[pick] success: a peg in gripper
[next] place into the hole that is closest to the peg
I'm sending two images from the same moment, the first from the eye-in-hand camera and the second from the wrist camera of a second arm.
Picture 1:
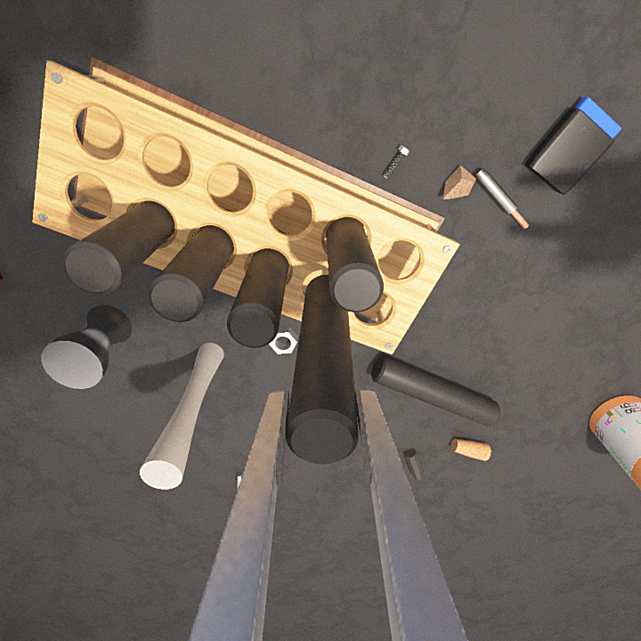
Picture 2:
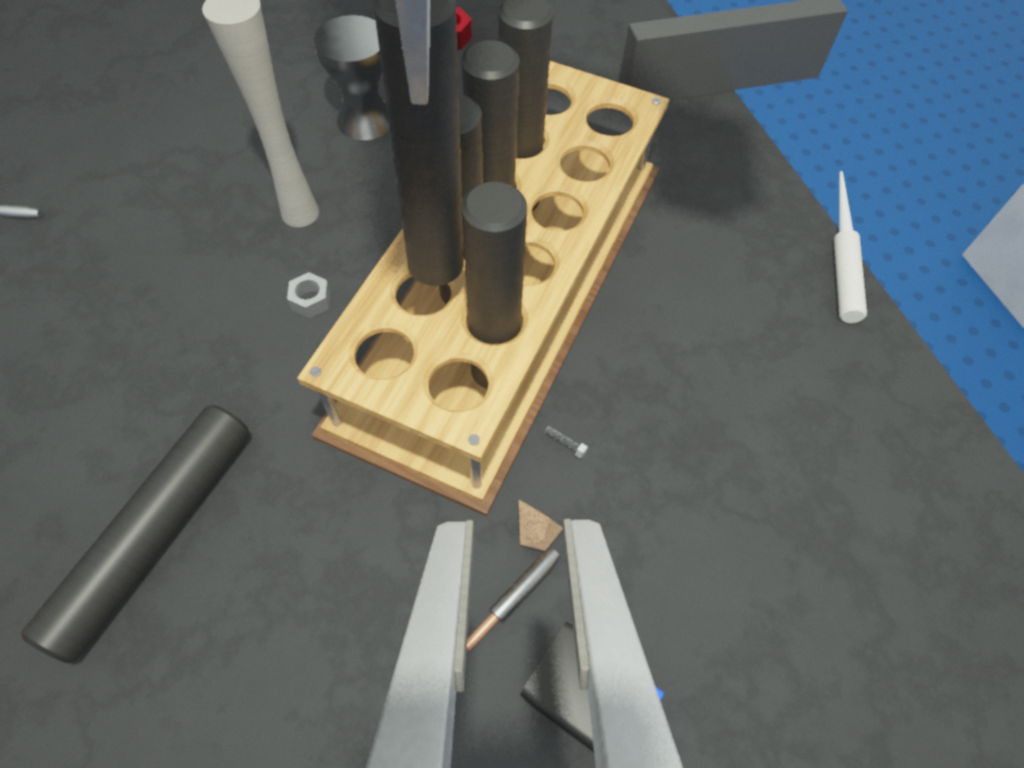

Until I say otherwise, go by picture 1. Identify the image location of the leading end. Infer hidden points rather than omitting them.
[326, 292]

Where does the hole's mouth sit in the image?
[322, 290]

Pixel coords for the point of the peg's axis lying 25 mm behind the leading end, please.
[325, 312]

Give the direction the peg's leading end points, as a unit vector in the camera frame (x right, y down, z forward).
[0.02, -0.47, 0.88]

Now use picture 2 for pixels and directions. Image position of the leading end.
[436, 267]

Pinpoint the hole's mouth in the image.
[422, 289]

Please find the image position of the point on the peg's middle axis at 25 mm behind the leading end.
[432, 225]

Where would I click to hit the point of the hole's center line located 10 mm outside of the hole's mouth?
[420, 275]

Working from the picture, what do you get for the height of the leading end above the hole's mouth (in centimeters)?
1.85

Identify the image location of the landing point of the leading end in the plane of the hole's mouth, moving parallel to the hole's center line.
[438, 293]

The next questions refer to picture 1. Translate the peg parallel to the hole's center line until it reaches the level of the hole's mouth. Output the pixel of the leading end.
[325, 279]

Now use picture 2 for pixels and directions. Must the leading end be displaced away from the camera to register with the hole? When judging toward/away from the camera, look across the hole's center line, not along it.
yes

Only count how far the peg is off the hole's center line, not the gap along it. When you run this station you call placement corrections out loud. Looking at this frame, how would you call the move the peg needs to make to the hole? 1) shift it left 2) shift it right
1

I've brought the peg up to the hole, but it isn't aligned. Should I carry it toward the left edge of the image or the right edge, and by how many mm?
The left edge, 6.8 mm

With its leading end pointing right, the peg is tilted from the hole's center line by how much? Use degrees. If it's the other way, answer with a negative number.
-1

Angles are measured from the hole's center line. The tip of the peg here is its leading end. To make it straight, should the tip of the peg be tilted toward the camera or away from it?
The tip should be tilted 2° away from the camera.

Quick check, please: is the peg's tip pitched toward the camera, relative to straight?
Yes
